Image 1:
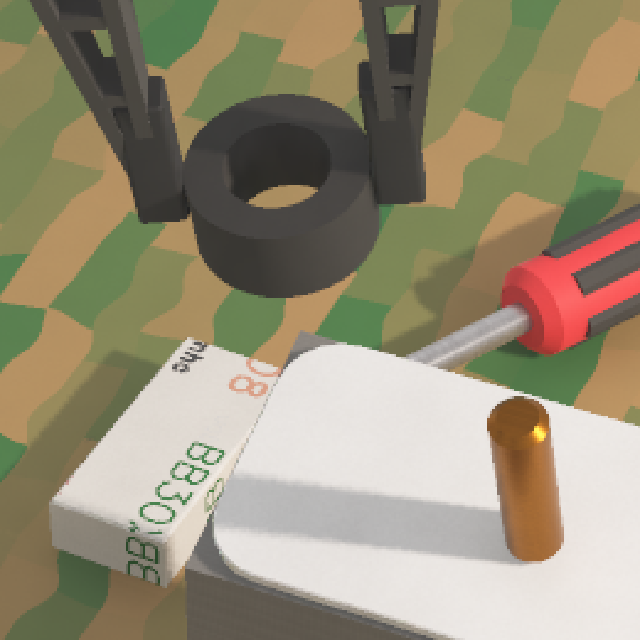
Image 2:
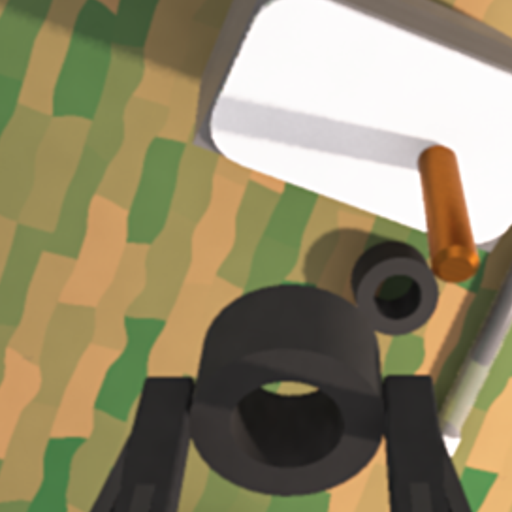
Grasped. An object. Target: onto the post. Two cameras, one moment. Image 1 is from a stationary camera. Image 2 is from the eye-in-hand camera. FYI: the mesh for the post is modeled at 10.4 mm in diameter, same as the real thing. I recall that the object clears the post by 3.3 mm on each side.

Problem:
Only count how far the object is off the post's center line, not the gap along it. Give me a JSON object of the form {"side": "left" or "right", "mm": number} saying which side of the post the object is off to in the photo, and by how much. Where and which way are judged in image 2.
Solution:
{"side": "left", "mm": 31.6}
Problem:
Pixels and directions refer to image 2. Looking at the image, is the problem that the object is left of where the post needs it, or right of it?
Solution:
It's left of it.
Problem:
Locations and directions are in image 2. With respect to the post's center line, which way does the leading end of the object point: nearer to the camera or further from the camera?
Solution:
further
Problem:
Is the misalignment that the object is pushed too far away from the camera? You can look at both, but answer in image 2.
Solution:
No
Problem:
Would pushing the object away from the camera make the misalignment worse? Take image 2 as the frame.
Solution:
No
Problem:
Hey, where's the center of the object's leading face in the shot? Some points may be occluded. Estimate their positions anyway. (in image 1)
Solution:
[288, 226]
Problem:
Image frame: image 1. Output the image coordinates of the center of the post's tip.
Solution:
[517, 418]
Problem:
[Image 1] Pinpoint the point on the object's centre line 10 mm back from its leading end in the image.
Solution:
[280, 185]
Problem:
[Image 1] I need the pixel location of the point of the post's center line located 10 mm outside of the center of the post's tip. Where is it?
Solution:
[513, 386]
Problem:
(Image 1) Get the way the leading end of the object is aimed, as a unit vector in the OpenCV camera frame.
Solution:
[0.07, 0.59, 0.81]
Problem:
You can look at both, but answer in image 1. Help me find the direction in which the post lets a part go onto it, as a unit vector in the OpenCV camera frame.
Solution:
[0.08, 0.52, 0.85]
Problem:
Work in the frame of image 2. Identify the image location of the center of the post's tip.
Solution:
[456, 269]
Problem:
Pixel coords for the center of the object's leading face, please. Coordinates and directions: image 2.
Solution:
[291, 355]
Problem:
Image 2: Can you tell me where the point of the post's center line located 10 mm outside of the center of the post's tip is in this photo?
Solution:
[461, 303]
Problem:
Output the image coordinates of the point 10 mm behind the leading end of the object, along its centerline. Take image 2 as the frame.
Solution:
[288, 401]
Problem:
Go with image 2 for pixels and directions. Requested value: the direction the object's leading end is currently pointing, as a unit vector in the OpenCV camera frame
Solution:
[-0.02, -0.39, 0.92]
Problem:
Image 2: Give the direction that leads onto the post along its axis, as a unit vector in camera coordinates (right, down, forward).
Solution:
[-0.01, -0.46, 0.89]
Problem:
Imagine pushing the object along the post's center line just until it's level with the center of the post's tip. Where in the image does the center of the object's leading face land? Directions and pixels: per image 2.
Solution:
[300, 211]
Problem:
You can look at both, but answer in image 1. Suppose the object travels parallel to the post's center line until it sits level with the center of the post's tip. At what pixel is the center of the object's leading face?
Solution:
[318, 355]
